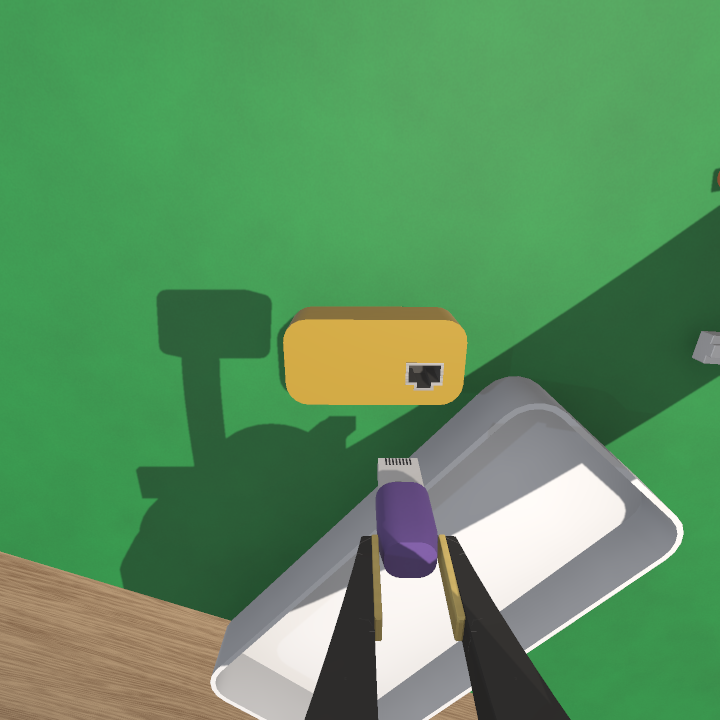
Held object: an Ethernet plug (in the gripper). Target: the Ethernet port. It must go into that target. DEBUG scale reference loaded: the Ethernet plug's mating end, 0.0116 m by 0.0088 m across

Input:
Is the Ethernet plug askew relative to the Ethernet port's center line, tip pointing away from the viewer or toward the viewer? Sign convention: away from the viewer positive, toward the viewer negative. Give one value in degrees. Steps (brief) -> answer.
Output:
If it were straight, the Ethernet plug would be seen about 35° from end-on
It's seen about 34° from end-on
Its tail end leans 35 - 34 = 1° toward the viewer, so its tip points away from the viewer
Final answer: 1
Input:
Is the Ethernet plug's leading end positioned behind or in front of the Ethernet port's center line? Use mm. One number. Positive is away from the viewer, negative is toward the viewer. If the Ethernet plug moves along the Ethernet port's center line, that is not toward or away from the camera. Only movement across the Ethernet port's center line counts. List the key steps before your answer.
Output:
Tip at (397, 467), Ethernet port at (424, 374)
Gap along the axis ≈ 40.4 mm
Pushed straight in, it lands at (388, 405)
Its miss has a component of 22.5 px away from the viewer
Scale that way ≈ 2.39 px/mm
Offset = 22.5 / 2.39 = 9.4 mm
Final answer: 9.4
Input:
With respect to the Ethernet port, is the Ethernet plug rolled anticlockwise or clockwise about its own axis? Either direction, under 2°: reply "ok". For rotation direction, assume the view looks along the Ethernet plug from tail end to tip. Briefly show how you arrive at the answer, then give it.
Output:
Across its tip, its midline runs from (377, 467) to (416, 467)
Matched to the Ethernet port, that would run from (377, 467) to (416, 467)
So it's rolled about 0°
Final answer: ok
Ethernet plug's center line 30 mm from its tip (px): (407, 541)
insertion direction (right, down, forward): [0.00, -0.35, 0.94]
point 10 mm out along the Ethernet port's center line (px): (428, 384)
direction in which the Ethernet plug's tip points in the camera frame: [0.00, -0.33, 0.94]
